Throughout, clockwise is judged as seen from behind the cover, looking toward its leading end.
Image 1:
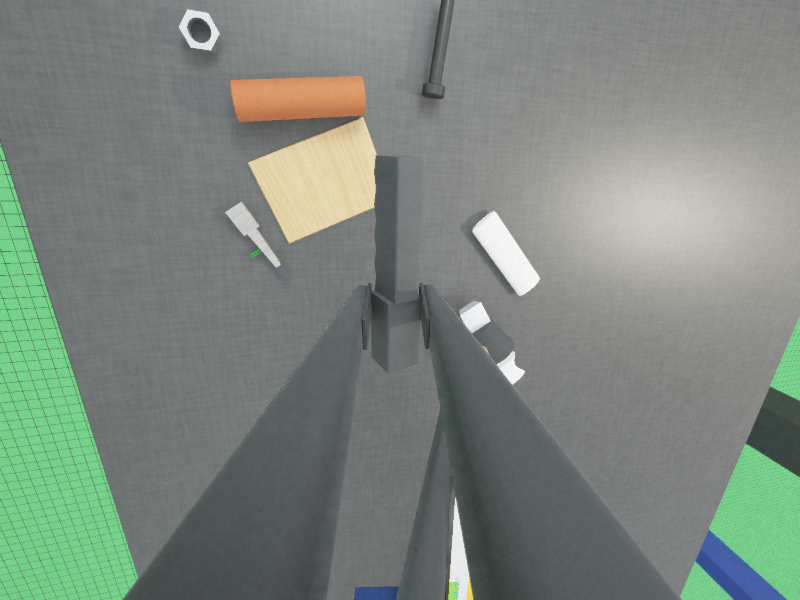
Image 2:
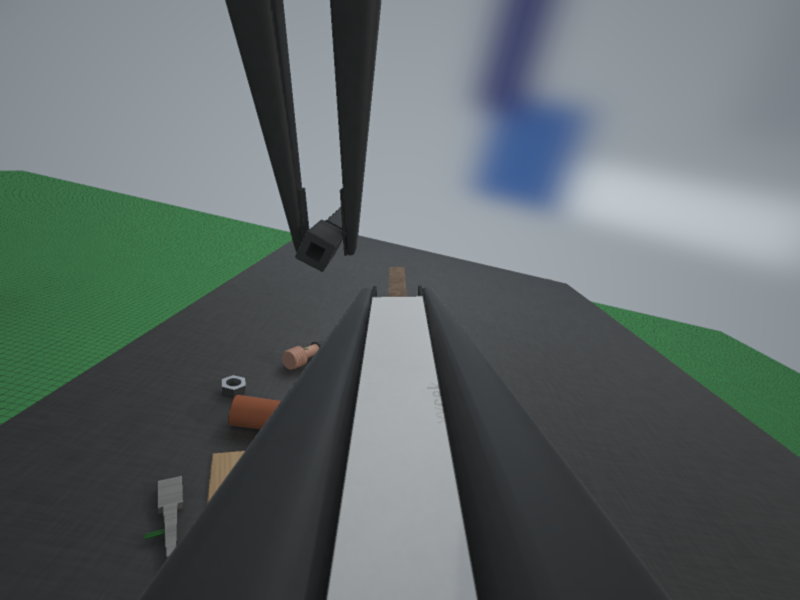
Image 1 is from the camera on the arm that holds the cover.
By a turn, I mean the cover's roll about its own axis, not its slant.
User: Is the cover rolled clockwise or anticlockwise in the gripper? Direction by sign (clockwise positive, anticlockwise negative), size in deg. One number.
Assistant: -30
